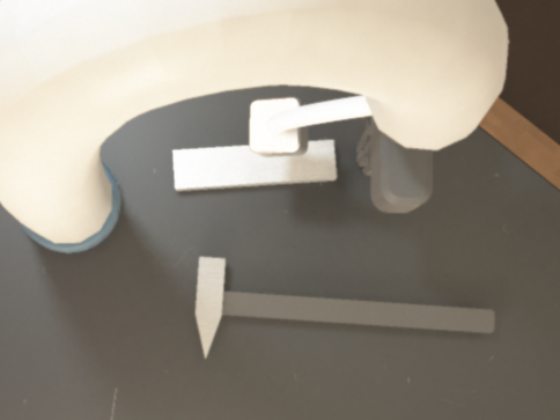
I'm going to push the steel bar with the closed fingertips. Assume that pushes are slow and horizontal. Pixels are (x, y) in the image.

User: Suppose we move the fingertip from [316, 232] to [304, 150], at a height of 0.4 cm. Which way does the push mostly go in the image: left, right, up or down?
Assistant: up

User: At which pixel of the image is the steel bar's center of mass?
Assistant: [254, 165]

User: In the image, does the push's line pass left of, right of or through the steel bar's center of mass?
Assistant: Right of it

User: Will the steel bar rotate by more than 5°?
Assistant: Yes
